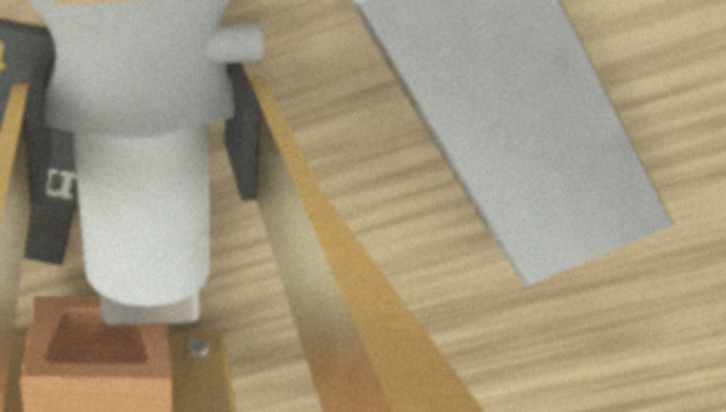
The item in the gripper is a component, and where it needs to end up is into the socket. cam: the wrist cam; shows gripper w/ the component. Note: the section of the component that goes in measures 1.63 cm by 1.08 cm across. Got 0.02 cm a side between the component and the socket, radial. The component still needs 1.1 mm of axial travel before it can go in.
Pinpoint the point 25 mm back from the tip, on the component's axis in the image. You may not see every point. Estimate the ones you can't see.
(142, 178)
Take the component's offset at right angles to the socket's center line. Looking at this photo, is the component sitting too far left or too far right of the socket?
It's sitting too far right.
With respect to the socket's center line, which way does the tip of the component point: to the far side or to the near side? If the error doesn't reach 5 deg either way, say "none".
none
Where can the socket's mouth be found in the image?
(97, 334)
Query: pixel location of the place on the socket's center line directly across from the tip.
(97, 329)
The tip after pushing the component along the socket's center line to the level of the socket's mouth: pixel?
(149, 305)
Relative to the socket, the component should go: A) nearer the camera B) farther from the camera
A
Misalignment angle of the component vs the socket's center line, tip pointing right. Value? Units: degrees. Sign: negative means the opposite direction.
1
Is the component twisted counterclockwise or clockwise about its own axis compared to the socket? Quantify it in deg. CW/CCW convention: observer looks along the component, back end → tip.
Counterclockwise, 2 deg
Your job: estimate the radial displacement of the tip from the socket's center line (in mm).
11 mm
